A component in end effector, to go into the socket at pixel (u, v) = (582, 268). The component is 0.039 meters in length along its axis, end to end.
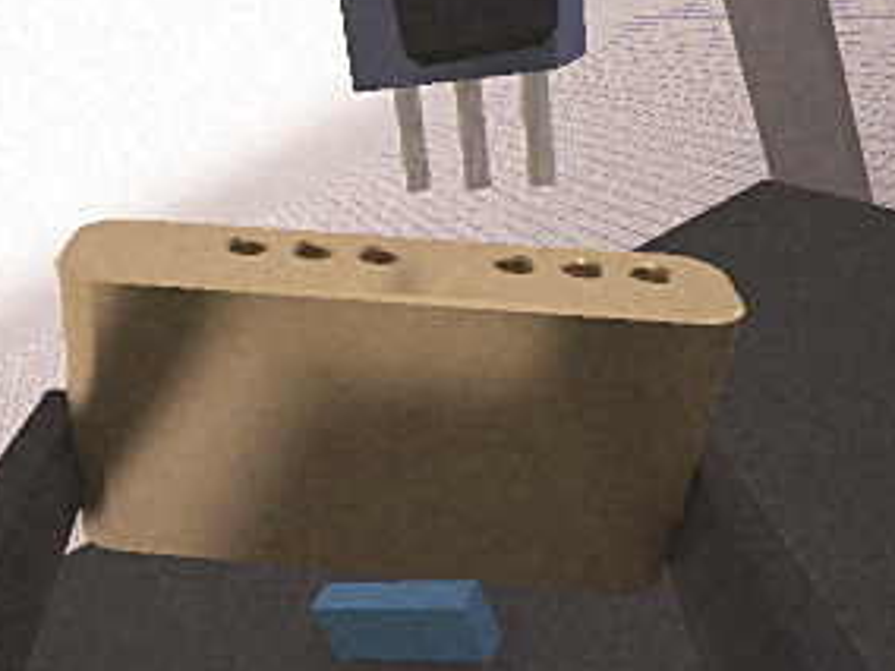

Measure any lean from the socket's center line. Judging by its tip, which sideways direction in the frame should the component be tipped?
Left
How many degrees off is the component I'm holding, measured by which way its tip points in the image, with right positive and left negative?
14.4°
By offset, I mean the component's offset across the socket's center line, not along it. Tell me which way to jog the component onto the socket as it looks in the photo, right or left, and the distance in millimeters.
Right, 14 millimeters
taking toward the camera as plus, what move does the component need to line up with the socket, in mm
+2 mm
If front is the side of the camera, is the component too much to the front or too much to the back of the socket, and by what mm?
Too much to the back, 2 mm.
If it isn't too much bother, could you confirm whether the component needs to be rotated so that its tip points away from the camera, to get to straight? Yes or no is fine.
Yes
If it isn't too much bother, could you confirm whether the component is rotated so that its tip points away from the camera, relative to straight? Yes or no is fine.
No
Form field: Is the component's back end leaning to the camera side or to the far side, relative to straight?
The back end leans 6.2° to the far side.
